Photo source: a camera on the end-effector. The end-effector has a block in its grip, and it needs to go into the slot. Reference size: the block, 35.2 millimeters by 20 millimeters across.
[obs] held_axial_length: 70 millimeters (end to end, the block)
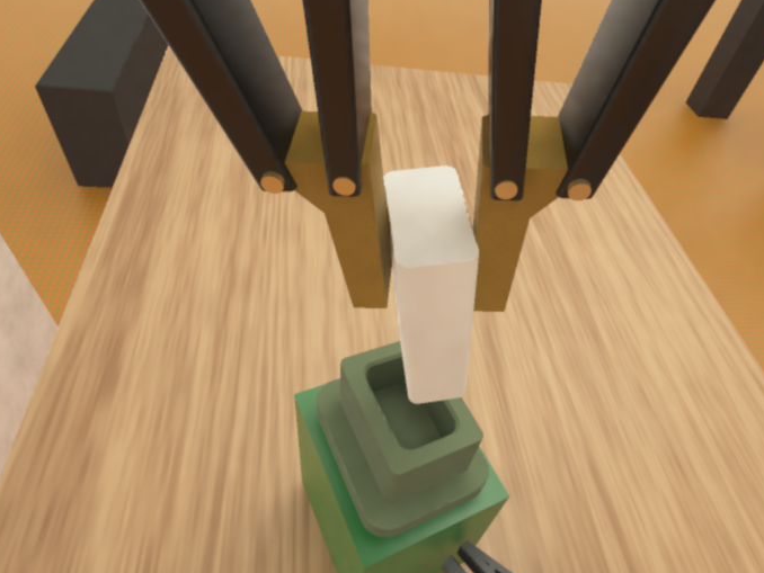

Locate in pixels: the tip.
x=430, y=357
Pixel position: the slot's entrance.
x=410, y=397
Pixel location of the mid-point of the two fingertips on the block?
x=429, y=284
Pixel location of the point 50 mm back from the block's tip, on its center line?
x=429, y=264
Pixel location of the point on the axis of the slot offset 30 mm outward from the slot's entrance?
x=420, y=350
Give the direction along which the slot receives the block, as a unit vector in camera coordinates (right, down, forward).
[-0.16, 0.64, 0.75]
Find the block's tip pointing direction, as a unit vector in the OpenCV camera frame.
[0.00, 0.58, 0.82]
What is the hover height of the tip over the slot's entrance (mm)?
20 mm
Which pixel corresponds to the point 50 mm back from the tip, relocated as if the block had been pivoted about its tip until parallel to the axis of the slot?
x=456, y=256
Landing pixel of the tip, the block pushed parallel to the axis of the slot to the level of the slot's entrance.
x=423, y=387
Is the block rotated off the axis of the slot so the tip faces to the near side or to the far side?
Far side
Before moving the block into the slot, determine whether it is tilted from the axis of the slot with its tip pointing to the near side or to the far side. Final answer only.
Far side
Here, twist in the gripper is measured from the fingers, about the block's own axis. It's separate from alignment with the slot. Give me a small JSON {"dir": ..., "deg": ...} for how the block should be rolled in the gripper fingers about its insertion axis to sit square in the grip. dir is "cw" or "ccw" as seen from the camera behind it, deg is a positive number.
{"dir": "cw", "deg": 11}
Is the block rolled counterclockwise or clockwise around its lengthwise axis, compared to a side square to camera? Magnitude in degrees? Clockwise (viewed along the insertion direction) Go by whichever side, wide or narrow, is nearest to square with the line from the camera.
Counterclockwise, 8 degrees
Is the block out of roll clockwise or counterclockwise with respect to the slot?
Clockwise
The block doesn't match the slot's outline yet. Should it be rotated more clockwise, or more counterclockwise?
It should be rotated more counterclockwise.
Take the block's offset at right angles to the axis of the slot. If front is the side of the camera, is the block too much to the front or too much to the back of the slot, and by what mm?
Too much to the back, 6 mm.
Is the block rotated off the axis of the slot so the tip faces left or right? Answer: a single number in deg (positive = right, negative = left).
8
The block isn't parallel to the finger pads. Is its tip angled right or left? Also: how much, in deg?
0 degrees
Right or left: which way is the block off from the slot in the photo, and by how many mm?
Right, 4 mm
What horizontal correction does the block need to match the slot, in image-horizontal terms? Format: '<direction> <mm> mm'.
left 4 mm
